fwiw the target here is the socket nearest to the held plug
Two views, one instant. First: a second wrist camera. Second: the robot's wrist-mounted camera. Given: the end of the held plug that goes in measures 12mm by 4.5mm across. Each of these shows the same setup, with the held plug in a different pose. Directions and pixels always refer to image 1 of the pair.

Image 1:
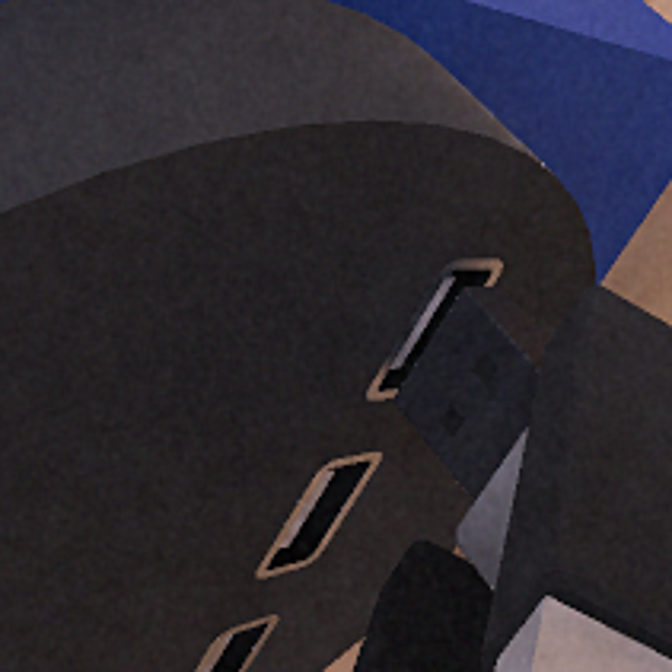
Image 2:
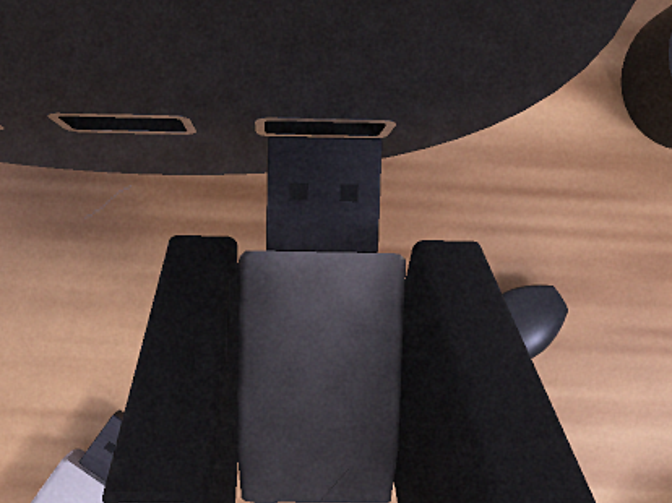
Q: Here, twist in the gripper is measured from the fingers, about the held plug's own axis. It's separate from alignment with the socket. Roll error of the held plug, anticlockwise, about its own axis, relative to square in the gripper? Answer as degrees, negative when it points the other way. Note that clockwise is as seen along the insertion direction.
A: 0
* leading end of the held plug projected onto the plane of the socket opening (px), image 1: (434, 330)

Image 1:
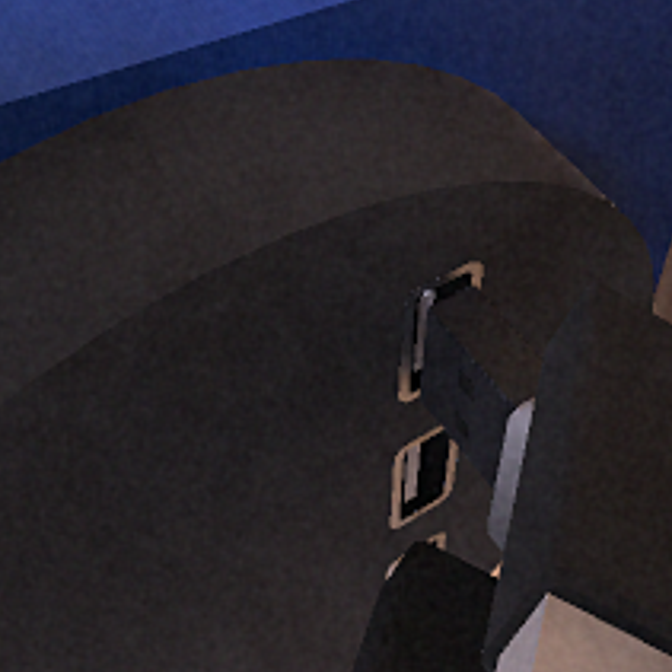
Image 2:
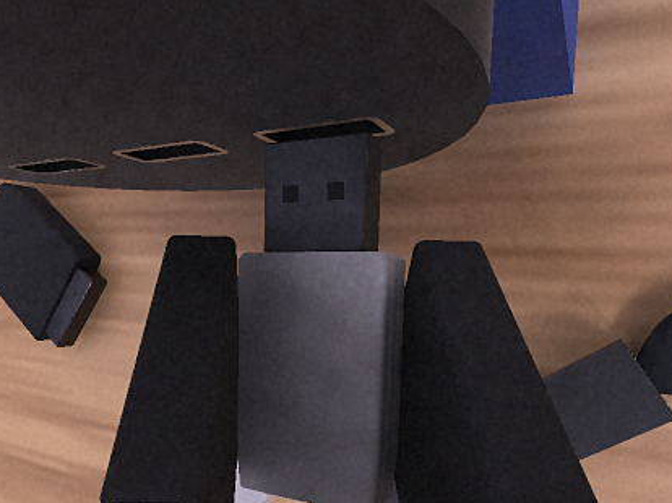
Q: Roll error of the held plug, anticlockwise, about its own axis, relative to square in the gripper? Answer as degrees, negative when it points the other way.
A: 30
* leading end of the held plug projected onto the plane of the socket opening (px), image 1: (437, 334)

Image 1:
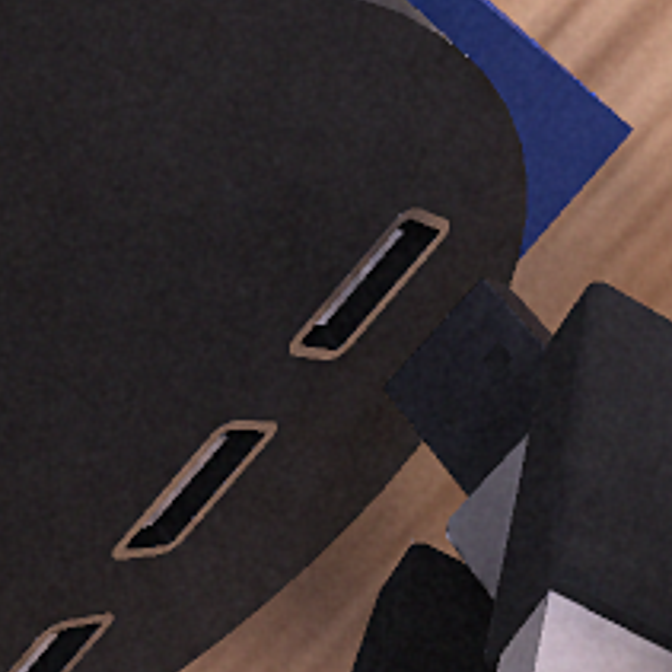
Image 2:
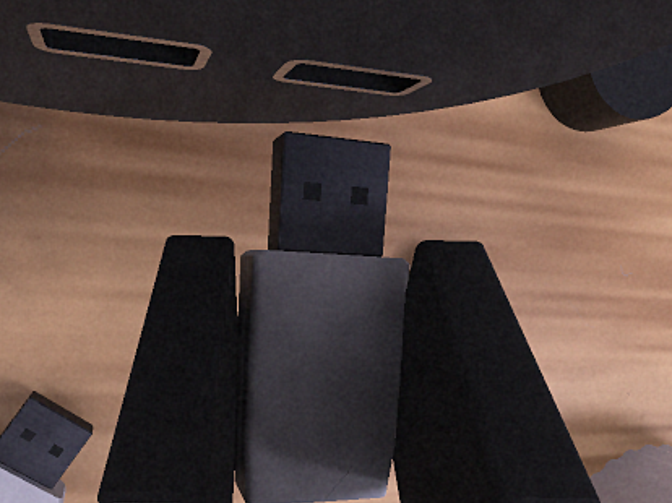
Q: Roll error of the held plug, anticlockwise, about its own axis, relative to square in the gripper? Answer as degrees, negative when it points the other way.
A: -15
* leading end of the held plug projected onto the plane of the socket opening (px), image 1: (407, 293)

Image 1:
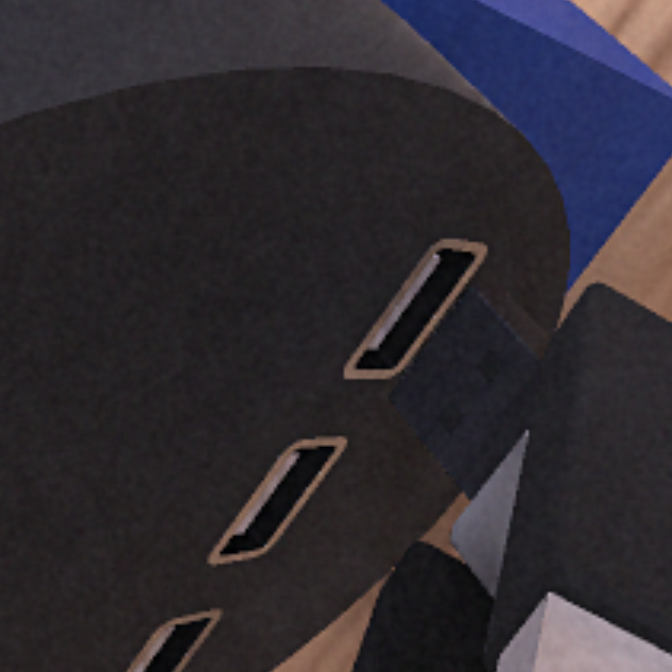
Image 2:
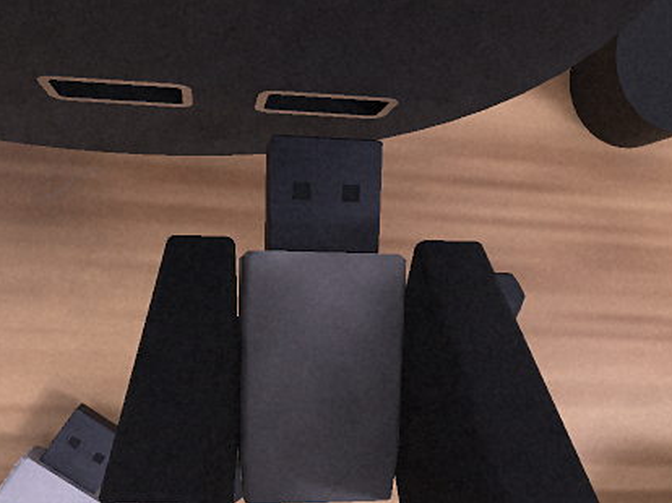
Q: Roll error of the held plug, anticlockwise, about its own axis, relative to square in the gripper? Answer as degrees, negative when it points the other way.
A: -7
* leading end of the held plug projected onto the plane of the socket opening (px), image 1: (417, 311)

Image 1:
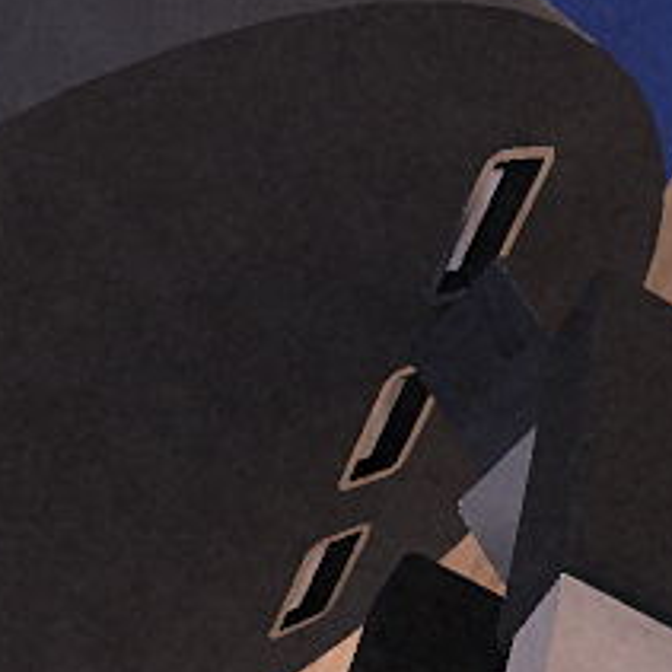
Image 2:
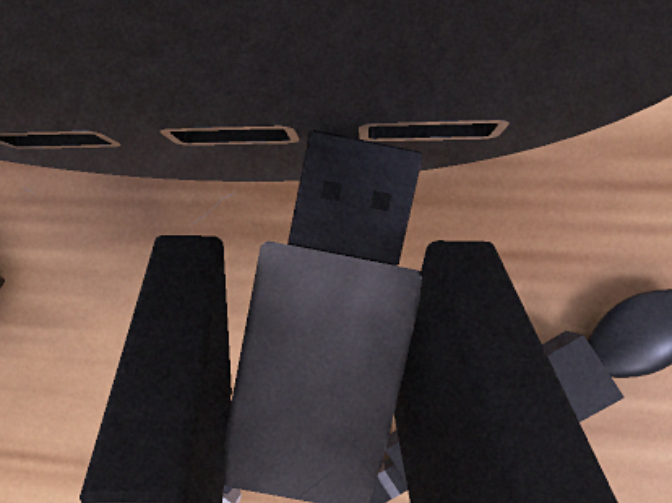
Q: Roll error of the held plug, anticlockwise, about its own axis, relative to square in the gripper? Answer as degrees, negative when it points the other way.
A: 0
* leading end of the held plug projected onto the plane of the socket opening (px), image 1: (457, 294)
